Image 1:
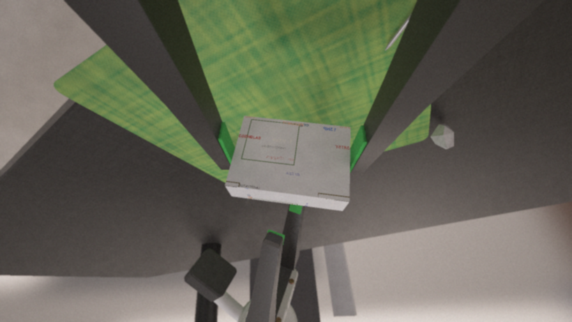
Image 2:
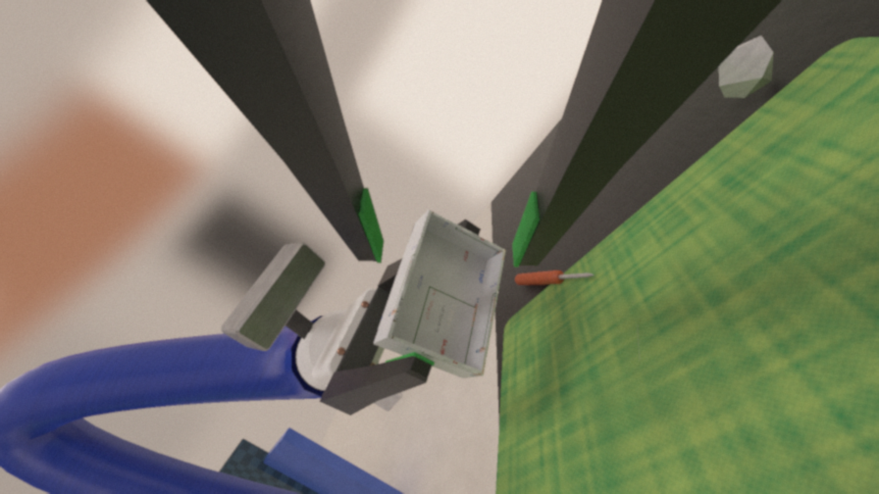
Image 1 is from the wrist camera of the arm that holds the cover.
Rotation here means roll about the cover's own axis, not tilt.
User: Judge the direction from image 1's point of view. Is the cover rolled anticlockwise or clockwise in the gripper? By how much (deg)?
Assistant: 6° clockwise
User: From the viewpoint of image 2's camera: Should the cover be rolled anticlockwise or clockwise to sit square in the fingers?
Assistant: Clockwise
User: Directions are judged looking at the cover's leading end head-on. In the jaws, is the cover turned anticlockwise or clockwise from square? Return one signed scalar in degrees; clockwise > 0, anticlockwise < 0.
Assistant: -6
